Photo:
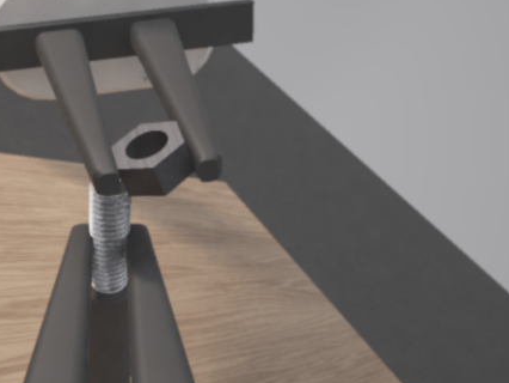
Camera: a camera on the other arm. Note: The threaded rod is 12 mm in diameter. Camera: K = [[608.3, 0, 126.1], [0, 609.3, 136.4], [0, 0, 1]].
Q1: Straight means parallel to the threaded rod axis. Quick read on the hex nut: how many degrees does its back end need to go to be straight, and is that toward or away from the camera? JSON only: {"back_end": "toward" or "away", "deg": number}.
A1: {"back_end": "away", "deg": 3}
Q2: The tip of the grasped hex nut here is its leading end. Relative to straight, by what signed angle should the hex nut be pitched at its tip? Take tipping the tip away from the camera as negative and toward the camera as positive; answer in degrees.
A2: +3°
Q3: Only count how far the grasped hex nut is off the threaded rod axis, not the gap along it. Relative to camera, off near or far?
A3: Far
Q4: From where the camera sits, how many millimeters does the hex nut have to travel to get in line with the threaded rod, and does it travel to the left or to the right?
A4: 13.2 mm, to the left
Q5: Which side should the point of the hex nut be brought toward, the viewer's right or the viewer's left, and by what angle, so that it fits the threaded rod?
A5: The viewer's left, 23°
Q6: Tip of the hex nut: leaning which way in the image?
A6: Right
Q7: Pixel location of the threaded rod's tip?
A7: [111, 183]
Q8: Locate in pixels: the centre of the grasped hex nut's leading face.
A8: [159, 173]
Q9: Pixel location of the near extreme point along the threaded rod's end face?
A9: [109, 196]
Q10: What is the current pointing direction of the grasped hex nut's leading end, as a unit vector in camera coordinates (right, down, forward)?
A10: [0.36, 0.78, 0.52]
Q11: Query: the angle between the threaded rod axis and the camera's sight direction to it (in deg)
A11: 54°
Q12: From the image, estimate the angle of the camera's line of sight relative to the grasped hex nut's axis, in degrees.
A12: 55°
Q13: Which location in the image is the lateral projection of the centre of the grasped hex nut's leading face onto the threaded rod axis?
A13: [111, 172]
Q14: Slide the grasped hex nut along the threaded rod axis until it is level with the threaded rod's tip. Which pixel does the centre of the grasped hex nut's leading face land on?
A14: [158, 184]
